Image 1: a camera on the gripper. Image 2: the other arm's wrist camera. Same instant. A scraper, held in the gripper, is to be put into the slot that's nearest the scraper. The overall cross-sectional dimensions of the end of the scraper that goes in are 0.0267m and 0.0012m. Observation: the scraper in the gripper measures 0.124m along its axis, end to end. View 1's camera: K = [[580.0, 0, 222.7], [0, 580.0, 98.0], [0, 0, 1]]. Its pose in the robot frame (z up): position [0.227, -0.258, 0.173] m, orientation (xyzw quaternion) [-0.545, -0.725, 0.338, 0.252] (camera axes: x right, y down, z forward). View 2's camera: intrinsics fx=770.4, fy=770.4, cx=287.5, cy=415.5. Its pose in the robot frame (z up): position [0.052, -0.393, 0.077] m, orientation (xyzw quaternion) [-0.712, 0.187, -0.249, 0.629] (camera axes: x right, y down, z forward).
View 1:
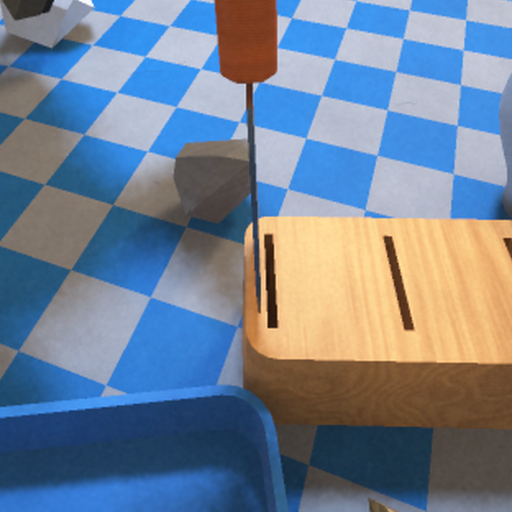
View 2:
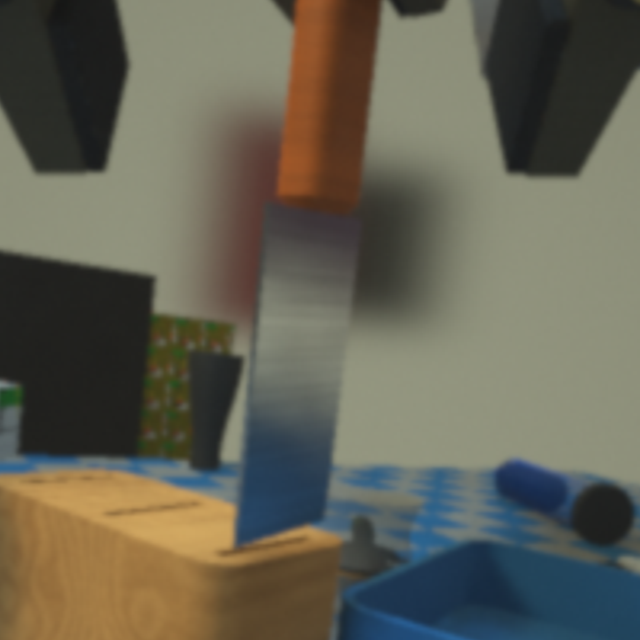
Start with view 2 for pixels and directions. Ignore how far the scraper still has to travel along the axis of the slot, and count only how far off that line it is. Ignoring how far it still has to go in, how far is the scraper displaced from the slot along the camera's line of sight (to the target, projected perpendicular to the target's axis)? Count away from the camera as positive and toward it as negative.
-2.5 mm
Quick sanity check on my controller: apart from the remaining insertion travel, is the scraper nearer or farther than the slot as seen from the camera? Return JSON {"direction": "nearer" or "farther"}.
{"direction": "nearer"}
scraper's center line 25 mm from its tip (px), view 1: (254,199)
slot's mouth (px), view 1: (270,277)
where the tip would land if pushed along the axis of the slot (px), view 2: (279,550)
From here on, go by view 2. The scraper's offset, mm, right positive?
2.3 mm
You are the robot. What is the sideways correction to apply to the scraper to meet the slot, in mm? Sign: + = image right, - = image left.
-2.3 mm
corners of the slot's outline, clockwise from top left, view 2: (213,552), (305,536), (315,539), (223,556)
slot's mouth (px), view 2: (267,545)
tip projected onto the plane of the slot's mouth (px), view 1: (257,275)
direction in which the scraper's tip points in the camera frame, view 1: [0.06, 0.82, 0.57]
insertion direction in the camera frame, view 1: [0.00, 0.76, 0.64]
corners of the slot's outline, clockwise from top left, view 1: (264,233), (273,234), (278,328), (267,328)
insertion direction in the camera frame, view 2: [-0.12, 0.99, 0.08]
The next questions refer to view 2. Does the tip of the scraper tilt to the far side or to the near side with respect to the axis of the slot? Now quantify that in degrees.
7° to the far side
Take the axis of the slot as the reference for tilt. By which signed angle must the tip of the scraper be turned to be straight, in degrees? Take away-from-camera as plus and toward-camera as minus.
-7°
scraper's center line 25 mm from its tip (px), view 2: (295,408)
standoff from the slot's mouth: 3.4 mm
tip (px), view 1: (258,268)
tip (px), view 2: (281,533)
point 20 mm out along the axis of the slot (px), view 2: (279,446)
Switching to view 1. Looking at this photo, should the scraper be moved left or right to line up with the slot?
It should be moved right.
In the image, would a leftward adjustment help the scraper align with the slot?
No
